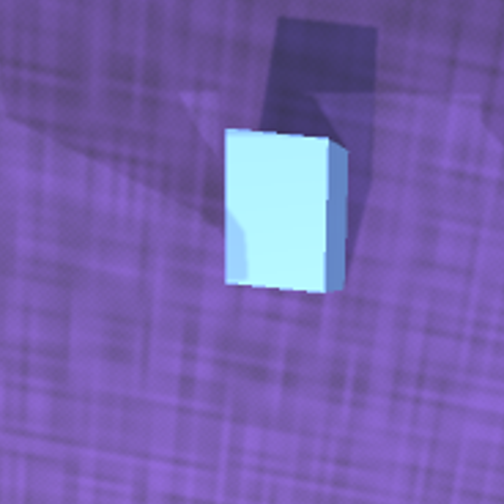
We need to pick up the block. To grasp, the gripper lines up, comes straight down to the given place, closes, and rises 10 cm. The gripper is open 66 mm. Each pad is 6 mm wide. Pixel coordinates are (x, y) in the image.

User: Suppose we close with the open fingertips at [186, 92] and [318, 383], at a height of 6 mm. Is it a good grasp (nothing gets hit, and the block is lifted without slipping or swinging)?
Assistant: No
